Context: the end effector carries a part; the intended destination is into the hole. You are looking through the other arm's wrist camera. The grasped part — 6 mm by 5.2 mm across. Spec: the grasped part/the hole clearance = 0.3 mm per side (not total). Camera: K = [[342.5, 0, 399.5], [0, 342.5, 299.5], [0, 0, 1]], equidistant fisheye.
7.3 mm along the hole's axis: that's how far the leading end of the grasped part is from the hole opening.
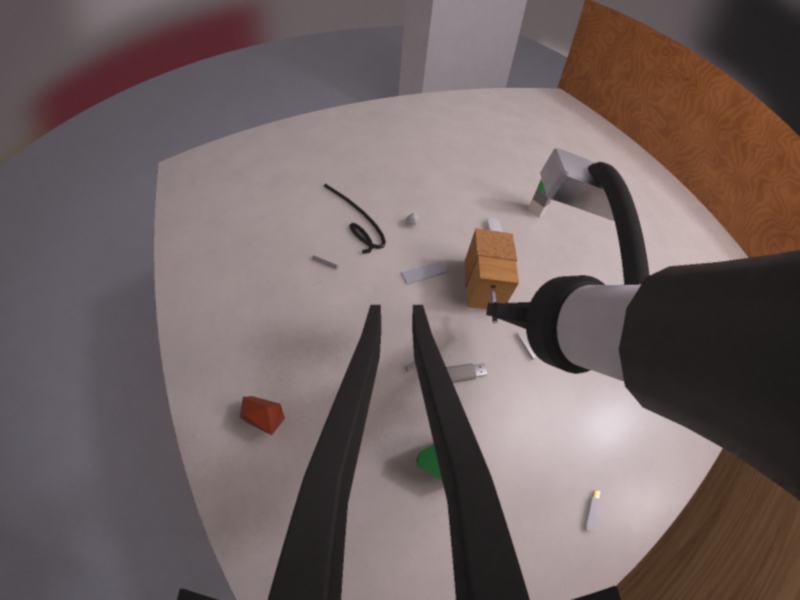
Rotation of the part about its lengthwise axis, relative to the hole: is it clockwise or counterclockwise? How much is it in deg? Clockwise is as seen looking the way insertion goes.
Unclear from this view: probably between 60° clockwise and 7° counterclockwise. A closer look or another angle would help.
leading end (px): [492, 292]
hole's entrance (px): [492, 286]
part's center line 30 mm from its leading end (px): [494, 318]
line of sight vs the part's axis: 56°
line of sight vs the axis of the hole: 55°
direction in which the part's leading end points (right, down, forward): [0.08, -0.83, 0.55]
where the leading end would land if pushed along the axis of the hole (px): [492, 286]
